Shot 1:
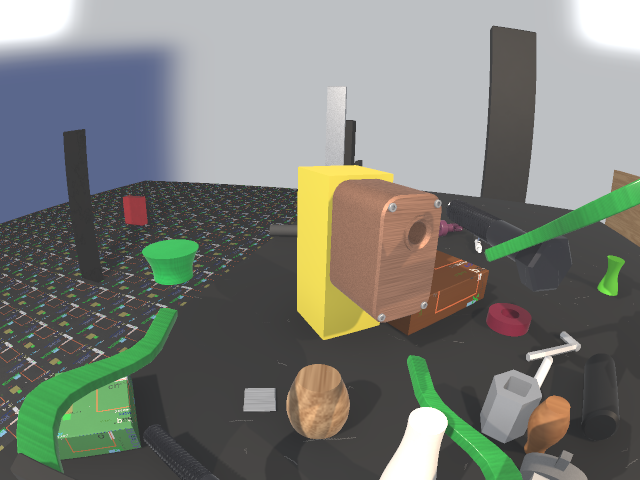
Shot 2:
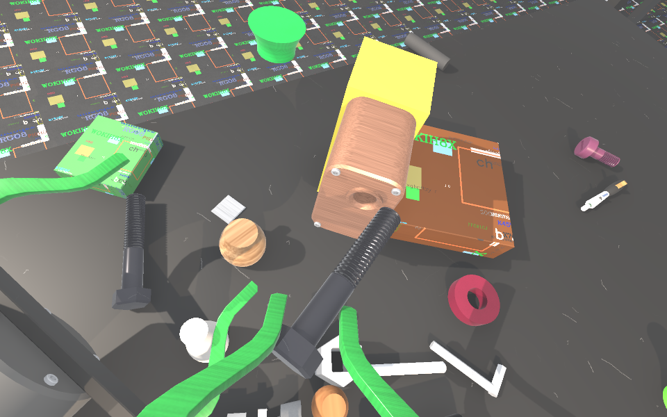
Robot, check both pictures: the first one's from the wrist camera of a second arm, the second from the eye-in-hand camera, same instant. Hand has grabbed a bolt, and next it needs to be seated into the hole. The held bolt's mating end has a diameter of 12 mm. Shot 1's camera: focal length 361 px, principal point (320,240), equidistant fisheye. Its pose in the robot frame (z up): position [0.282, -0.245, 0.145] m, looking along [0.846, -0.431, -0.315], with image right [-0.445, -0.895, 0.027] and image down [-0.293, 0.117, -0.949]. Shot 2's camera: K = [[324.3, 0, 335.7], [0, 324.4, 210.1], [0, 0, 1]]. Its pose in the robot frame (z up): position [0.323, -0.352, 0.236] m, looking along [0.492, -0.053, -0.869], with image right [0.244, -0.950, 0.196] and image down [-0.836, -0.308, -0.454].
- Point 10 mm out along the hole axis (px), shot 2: (360,217)
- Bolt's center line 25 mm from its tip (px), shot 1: (479,223)
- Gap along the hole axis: 12.9 mm
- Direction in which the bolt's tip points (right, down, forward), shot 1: [-0.10, -0.31, 0.95]
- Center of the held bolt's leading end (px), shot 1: (455,209)
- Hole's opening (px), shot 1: (420,234)
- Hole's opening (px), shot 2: (363,201)
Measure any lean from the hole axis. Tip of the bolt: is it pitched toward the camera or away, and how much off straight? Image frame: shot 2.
Away, 5°
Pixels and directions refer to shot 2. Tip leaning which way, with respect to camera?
Away from the camera.
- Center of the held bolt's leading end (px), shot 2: (390,215)
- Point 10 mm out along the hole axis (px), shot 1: (432,239)
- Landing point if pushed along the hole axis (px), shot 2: (394,193)
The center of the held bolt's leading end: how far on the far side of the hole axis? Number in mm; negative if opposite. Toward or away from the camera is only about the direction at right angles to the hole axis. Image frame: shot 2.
-13.0
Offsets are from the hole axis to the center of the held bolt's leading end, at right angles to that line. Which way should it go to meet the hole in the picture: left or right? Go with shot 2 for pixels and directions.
Left
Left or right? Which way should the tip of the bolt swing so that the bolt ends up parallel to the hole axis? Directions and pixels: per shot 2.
Left
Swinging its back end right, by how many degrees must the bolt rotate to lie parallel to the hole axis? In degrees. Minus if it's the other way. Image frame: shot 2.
+20
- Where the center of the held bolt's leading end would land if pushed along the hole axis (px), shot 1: (438,204)
